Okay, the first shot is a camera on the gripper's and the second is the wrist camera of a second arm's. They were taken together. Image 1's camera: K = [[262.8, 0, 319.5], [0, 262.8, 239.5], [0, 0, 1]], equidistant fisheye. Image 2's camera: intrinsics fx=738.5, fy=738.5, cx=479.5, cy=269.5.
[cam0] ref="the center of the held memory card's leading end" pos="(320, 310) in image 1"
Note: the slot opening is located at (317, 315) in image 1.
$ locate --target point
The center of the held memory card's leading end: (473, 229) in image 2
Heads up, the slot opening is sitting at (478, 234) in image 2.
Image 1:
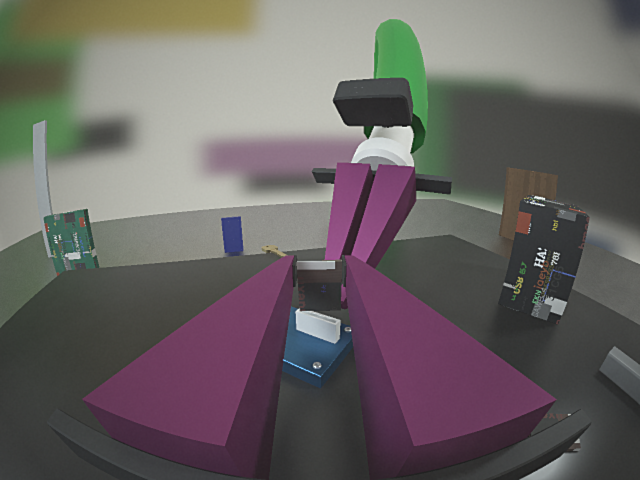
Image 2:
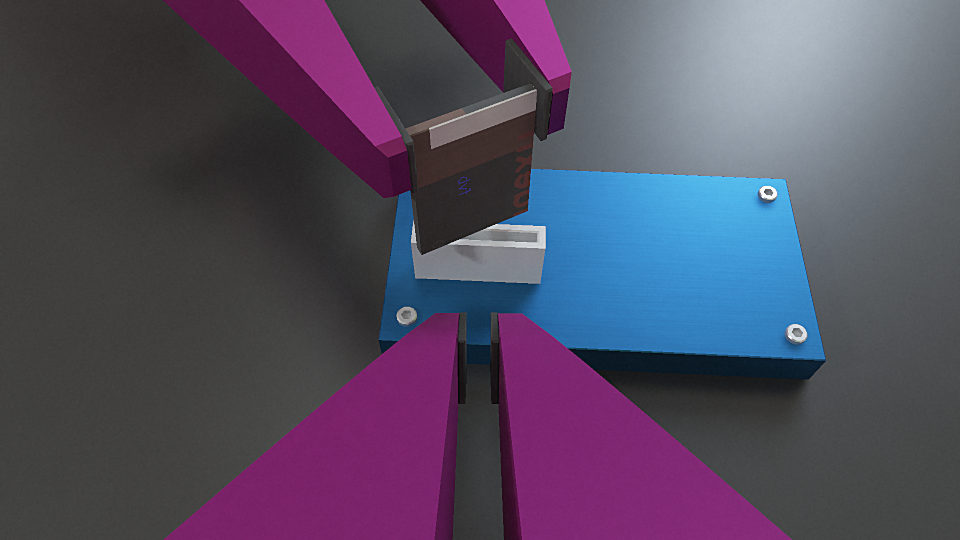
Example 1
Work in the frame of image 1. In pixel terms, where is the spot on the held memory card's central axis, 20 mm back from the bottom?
(319, 280)
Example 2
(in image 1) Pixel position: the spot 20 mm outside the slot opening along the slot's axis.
(317, 285)
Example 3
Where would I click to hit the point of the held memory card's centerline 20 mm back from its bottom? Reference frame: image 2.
(472, 159)
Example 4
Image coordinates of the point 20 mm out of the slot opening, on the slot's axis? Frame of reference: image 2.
(479, 171)
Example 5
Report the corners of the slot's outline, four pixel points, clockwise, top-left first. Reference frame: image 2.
(420, 227), (537, 232), (537, 241), (419, 236)
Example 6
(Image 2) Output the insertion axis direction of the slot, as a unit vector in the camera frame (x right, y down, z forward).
[-0.01, 0.54, 0.84]
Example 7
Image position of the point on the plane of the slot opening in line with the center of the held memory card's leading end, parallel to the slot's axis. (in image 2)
(473, 239)
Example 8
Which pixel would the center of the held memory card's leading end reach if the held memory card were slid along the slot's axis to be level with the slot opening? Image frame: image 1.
(320, 315)
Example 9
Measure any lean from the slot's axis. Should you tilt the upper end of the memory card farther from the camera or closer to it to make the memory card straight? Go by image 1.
farther
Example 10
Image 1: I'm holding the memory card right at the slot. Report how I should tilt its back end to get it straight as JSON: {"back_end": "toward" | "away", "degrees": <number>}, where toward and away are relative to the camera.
{"back_end": "away", "degrees": 3}
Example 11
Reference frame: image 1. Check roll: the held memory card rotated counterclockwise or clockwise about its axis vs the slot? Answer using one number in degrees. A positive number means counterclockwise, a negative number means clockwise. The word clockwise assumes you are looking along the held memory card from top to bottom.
31
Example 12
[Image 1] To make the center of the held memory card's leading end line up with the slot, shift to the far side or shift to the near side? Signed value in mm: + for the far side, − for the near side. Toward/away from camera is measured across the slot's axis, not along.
-0.7
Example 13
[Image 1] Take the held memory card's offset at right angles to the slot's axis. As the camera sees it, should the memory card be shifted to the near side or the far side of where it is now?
the near side
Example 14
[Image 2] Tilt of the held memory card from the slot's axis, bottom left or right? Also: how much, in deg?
1° right
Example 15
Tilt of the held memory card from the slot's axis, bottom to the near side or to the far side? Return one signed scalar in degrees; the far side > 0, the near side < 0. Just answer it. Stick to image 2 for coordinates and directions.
-3
